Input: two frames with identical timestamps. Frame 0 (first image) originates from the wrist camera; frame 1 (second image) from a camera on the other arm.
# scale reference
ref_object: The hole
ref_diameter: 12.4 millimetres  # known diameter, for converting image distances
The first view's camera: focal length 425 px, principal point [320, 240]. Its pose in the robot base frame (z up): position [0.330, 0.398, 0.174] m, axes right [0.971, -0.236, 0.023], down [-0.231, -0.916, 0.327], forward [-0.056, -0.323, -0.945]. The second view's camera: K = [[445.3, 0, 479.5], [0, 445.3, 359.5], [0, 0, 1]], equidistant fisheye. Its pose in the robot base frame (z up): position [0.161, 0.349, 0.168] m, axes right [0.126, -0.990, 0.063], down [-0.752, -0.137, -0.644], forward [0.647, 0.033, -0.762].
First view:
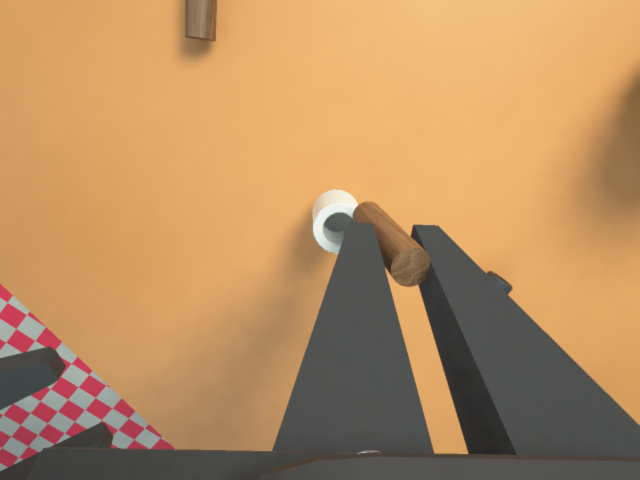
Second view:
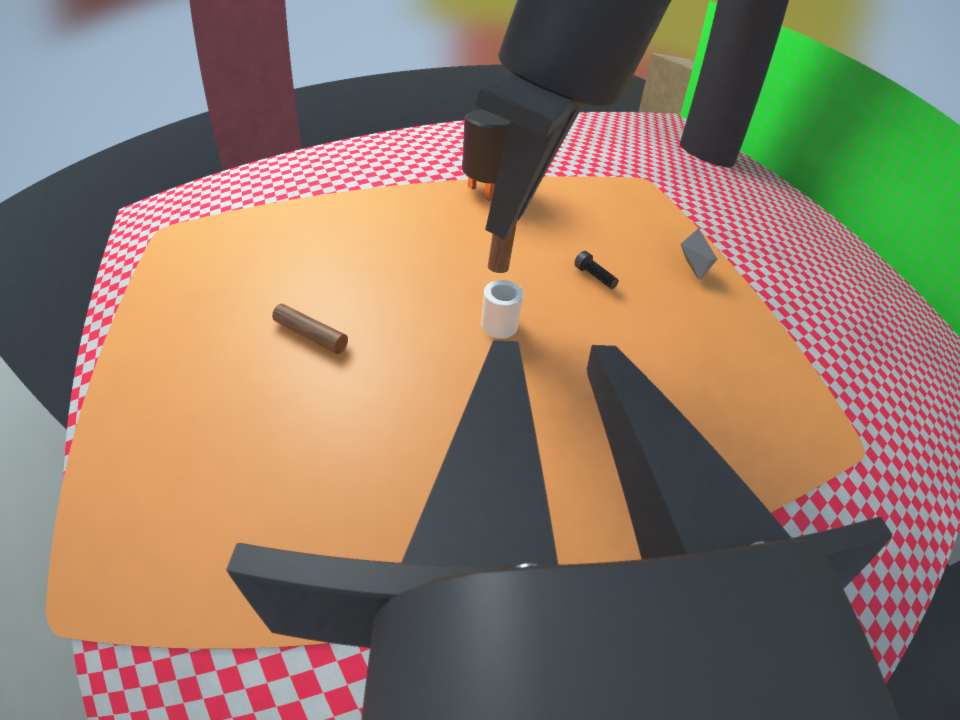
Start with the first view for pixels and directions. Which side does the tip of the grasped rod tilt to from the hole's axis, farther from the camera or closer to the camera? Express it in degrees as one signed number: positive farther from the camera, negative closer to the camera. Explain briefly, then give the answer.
Tip at [367, 216]
30 mm back along its center line: [392, 245]
If it were straight, that would be at [380, 244]
The difference has a component of 4.5 px farther from the camera
At about 3.24 px/mm, that's 4.5 / 3.24 = 1.4 mm
Its tail end leans asin(1.4 / 30) = 3° that way, so its tip points closer to the camera
=> -3

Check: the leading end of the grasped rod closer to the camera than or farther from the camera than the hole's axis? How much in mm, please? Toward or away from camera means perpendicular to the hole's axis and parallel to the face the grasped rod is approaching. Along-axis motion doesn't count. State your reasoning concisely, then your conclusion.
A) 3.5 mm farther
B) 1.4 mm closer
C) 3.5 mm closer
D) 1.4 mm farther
The first view: tip at [367, 216], hole at [339, 229]
The second view: tip at [498, 267], hole at [503, 291]
Let g be the gap along the axis, d the offset away from the first view's camera, and s the offset to the right in the first view
s ≈ 11.0 mm
In the first view it looks -2.4 mm out along the axis: 0.31 g + 0.94 d - 0.11 s = -2.4
In the second view it looks 12.0 mm out along the axis: 0.76 g + 0.06 d + 0.65 s = 12.0
Solving: g = 6.7 mm, d = -3.5 mm
=> C

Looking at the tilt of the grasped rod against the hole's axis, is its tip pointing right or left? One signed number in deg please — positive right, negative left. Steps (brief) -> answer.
Tip at [367, 216]
30 mm back along its center line: [392, 245]
If it were straight, that would be at [380, 244]
The difference has a component of 11.1 px right
At about 3.52 px/mm, that's 11.1 / 3.52 = 3.2 mm
Its tail end leans asin(3.2 / 30) = 6° that way, so its tip points left
=> -6
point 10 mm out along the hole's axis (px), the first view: [341, 237]
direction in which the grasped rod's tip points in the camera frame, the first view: [-0.14, -0.33, 0.93]
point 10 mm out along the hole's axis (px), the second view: [506, 276]
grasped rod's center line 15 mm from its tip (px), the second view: [502, 241]
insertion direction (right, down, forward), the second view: [-0.06, 0.64, 0.76]
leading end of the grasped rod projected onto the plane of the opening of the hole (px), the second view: [497, 277]
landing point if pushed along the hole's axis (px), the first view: [364, 211]
